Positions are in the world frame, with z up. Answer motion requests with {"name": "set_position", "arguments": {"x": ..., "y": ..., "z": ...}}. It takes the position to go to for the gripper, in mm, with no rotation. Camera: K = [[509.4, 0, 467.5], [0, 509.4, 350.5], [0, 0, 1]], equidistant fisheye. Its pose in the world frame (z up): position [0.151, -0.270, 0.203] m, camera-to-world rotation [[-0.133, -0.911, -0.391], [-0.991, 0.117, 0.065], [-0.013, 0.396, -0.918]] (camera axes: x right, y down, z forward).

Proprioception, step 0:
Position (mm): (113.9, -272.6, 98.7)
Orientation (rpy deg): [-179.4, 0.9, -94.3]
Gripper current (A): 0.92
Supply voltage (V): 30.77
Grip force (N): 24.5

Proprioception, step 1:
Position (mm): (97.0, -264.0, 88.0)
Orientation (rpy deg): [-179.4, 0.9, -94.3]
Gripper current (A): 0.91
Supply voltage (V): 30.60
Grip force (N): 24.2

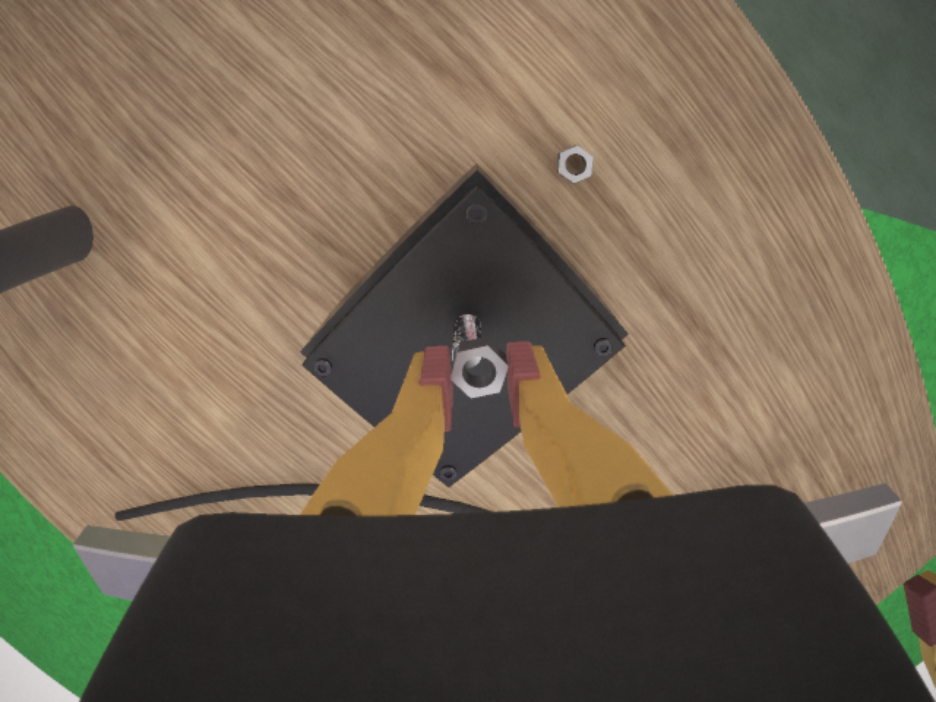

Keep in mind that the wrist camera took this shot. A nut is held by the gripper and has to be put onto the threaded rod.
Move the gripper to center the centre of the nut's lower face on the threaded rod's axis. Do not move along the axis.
{"name": "set_position", "arguments": {"x": 98.9, "y": -260.9, "z": 88.0}}
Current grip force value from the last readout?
24.2 N
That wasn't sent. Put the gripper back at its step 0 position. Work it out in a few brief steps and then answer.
Now at (97.0, -264.0, 88.0)
Move by (16.9, -8.6, 10.7)
x: 97.0 + 16.9 = 113.9
y: -264.0 - 8.6 = -272.6
z: 88.0 + 10.7 = 98.7
So: {"name": "set_position", "arguments": {"x": 113.9, "y": -272.6, "z": 98.7}}
